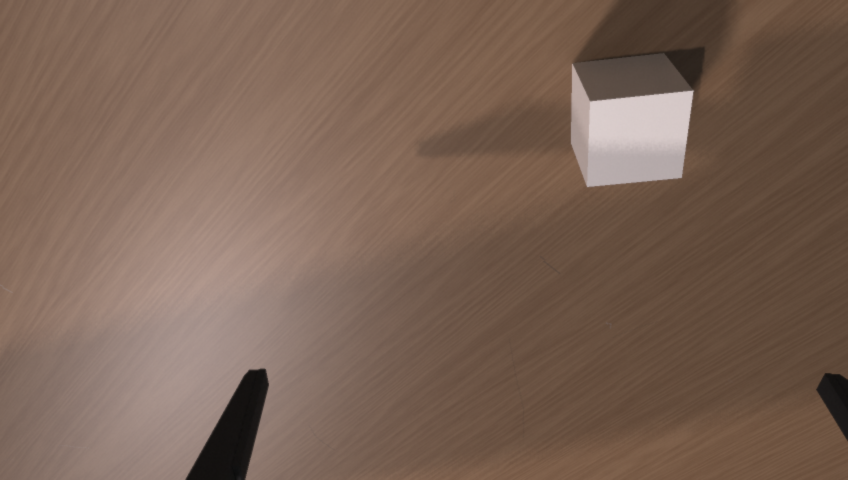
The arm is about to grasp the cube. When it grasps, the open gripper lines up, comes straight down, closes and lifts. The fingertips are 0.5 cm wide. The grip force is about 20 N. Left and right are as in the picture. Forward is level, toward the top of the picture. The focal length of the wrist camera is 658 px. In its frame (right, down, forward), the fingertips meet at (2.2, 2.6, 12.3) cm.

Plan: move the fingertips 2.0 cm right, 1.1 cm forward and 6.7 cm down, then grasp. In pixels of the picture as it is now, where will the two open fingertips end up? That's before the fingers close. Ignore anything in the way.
(388, 149) and (786, 152)

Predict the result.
It's held firmly, and lifts cleanly.
